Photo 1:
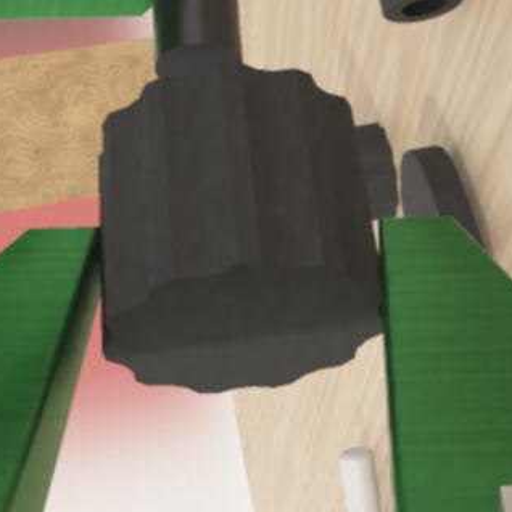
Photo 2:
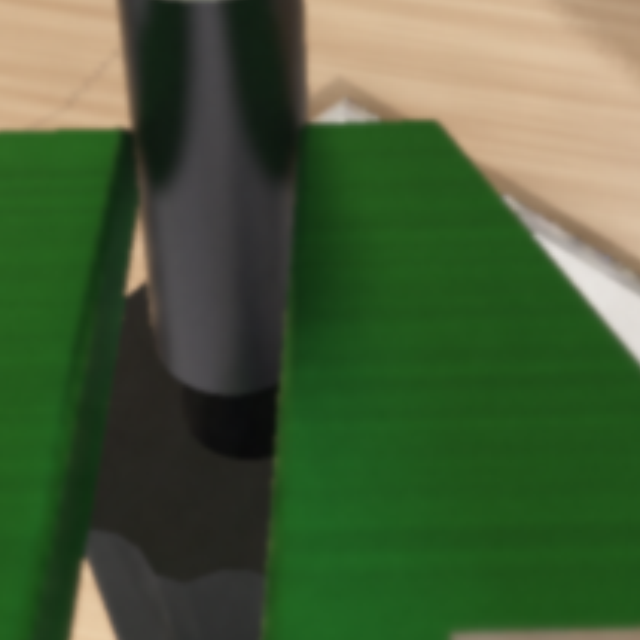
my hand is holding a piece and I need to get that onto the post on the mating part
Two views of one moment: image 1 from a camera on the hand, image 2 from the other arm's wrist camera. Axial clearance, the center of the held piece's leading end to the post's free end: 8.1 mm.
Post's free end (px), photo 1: x=199, y=67
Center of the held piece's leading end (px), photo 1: x=228, y=141
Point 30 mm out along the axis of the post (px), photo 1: x=217, y=393
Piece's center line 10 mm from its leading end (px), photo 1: x=238, y=241
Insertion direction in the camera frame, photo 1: [-0.12, -0.84, 0.53]
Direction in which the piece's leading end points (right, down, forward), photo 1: [-0.15, -0.77, 0.62]
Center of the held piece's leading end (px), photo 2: x=260, y=391
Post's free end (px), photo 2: x=235, y=325
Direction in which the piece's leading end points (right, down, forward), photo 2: [-0.12, -0.78, -0.62]
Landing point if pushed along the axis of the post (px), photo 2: x=254, y=292
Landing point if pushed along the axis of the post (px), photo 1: x=223, y=63
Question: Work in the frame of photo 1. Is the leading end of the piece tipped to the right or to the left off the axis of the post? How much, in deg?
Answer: 1° left
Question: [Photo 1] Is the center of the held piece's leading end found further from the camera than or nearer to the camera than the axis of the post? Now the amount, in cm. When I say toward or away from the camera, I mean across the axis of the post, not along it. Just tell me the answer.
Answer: 0.0 cm
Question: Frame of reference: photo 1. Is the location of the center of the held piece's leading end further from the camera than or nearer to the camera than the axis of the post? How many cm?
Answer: 0.0 cm
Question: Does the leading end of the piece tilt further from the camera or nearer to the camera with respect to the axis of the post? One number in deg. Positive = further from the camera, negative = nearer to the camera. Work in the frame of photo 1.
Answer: 7
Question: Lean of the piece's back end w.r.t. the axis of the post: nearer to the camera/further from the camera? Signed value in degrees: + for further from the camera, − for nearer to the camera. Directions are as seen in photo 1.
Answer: -7
